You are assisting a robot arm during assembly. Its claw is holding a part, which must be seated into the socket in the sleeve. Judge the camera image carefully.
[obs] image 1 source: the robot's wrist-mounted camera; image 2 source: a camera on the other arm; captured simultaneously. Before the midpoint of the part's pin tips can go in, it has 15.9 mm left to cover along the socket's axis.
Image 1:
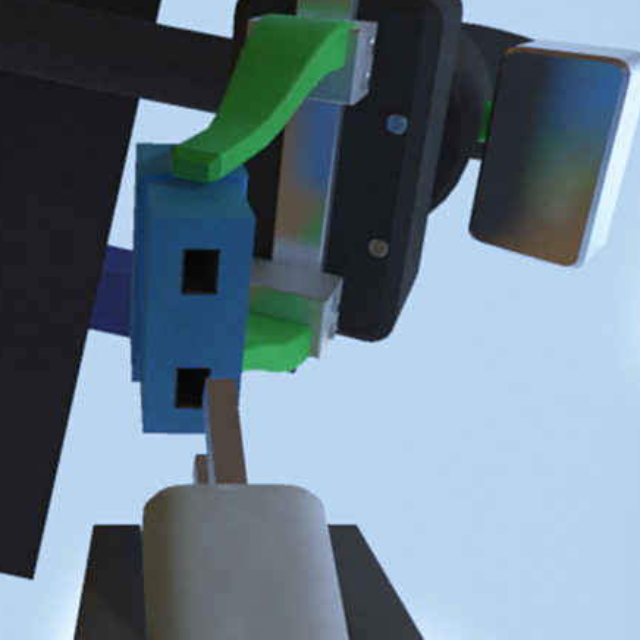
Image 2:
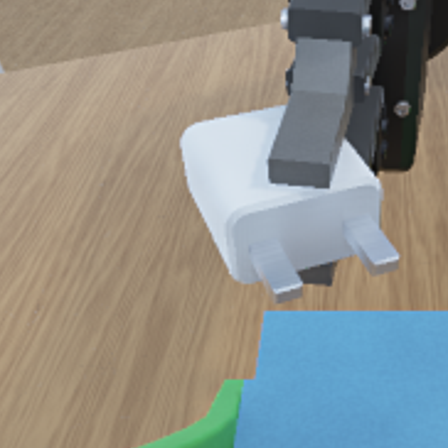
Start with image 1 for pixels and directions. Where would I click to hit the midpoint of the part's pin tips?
[211, 427]

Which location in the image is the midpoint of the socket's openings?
[196, 332]

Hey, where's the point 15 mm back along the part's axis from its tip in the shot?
[220, 527]

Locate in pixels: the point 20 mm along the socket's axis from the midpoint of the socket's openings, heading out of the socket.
[209, 402]

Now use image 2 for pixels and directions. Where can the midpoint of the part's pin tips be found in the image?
[339, 281]

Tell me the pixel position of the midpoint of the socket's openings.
[373, 340]

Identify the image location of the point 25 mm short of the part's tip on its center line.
[296, 214]

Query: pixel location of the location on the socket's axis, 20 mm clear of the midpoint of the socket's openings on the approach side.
[373, 272]

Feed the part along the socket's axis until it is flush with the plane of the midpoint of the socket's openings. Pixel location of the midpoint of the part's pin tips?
[336, 336]

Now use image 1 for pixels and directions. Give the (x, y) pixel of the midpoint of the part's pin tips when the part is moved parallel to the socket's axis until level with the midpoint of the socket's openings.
[200, 369]

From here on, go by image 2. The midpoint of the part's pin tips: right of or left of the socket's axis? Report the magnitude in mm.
7.2 mm left

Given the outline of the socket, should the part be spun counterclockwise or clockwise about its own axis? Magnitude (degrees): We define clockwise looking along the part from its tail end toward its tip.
1° clockwise

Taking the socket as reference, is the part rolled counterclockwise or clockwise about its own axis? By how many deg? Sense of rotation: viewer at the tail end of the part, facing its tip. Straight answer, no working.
1° counterclockwise

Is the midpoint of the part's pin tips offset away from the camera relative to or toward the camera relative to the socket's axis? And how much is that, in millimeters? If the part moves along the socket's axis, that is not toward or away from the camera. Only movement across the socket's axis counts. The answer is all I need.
1.0 mm toward

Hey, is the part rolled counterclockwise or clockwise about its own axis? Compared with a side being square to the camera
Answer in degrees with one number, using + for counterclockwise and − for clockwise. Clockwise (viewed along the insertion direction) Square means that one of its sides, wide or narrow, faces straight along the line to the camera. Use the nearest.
+23

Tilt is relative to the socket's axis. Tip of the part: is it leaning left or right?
Right.

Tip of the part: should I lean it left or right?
Left.

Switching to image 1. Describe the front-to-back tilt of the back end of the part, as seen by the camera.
Leaning away from the camera

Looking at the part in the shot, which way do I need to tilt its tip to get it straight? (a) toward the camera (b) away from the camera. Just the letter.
b
